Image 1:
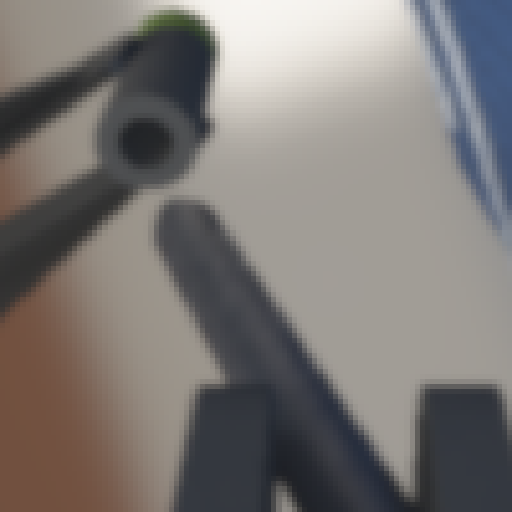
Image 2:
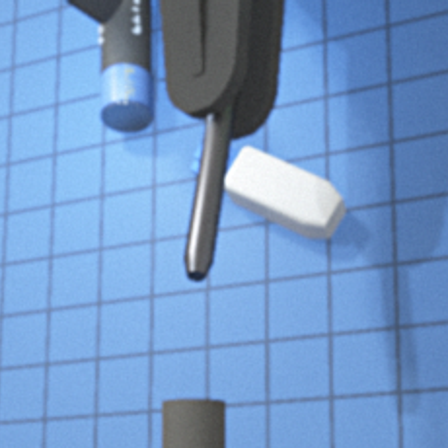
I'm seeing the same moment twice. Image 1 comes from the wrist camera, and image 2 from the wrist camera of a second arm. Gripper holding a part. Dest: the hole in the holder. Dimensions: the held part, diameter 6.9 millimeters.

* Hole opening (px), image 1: [145, 143]
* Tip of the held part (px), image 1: [177, 216]
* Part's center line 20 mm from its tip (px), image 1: [229, 304]
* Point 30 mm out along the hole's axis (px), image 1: [106, 269]
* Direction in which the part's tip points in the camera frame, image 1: [-0.34, -0.42, 0.84]
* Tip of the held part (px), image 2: [196, 276]
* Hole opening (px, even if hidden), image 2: [194, 401]
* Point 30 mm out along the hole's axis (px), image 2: [194, 256]
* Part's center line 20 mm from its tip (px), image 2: [207, 201]
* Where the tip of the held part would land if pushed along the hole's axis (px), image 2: [196, 406]
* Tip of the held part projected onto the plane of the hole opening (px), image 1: [204, 103]
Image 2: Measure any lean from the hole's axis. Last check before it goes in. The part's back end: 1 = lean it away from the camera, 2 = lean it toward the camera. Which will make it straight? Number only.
2
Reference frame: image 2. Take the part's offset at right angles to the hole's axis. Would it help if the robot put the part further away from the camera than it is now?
No
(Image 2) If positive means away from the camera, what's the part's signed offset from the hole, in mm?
+9.4 mm
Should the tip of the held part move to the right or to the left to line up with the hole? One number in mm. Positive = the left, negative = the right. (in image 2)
+0.4
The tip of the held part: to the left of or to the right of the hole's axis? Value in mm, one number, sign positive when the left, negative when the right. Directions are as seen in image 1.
-5.7
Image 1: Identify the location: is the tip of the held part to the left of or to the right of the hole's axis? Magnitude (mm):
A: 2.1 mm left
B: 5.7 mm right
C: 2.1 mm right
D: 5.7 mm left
B
